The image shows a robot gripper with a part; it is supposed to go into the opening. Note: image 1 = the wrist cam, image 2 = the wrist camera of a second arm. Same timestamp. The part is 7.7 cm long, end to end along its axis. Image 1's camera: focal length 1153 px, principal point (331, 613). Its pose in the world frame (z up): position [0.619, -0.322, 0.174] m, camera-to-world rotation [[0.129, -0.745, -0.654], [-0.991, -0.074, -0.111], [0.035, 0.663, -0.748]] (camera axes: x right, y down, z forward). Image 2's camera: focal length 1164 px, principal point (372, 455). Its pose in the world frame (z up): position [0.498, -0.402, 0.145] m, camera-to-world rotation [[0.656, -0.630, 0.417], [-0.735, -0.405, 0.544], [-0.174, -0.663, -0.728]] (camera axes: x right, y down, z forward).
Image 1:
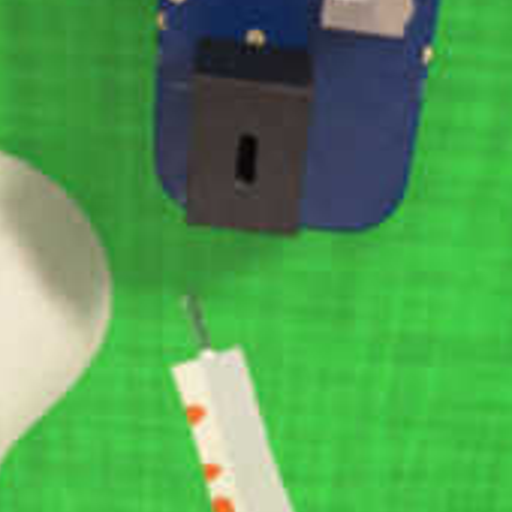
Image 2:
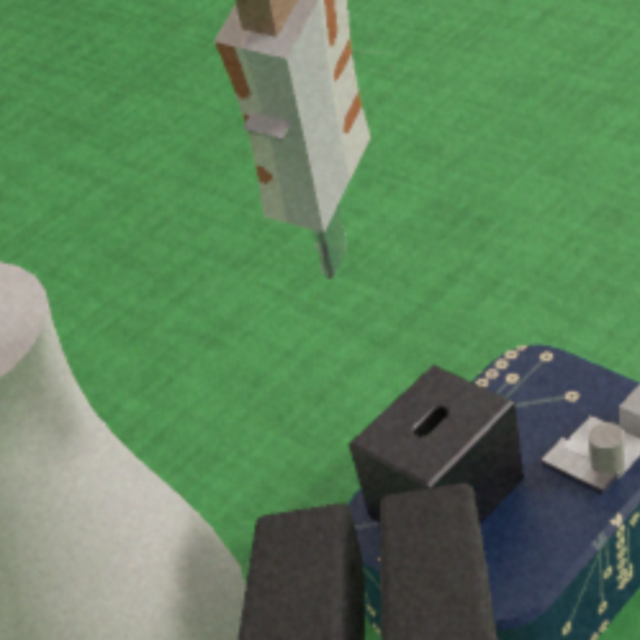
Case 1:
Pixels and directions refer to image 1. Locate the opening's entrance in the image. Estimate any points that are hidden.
(247, 160)
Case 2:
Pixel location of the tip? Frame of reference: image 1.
(192, 310)
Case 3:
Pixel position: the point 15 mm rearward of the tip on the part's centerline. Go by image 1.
(222, 408)
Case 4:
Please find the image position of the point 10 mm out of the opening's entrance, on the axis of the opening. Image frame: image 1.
(245, 194)
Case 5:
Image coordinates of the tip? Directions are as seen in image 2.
(335, 261)
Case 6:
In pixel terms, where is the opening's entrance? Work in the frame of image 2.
(430, 420)
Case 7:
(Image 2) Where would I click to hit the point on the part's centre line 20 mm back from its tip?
(310, 140)
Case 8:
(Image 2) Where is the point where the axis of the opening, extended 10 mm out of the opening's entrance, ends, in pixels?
(419, 365)
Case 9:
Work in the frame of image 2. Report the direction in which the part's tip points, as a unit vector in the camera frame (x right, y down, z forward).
[0.09, 0.43, 0.90]
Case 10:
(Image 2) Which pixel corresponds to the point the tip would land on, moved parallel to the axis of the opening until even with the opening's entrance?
(378, 432)
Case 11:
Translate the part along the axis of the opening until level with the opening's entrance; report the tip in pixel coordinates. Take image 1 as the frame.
(205, 200)
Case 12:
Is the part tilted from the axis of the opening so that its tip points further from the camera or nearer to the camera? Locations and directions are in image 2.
Further
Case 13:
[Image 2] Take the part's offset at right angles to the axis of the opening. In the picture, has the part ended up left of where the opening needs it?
Yes
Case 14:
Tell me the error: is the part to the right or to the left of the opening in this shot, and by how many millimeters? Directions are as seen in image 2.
To the left, 6.9 millimeters
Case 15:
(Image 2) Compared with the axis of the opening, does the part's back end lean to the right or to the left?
Right
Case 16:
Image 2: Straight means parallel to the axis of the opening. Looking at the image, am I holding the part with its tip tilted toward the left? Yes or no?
Yes
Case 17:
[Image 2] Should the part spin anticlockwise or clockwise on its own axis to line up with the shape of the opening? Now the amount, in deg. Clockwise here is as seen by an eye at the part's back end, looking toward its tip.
18° clockwise
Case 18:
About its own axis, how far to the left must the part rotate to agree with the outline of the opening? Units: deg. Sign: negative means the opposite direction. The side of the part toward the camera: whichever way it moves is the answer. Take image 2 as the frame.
18
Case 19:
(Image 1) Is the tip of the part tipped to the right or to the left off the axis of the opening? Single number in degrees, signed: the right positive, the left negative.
-14
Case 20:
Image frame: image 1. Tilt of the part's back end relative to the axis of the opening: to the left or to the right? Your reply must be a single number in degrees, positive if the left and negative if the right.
-14
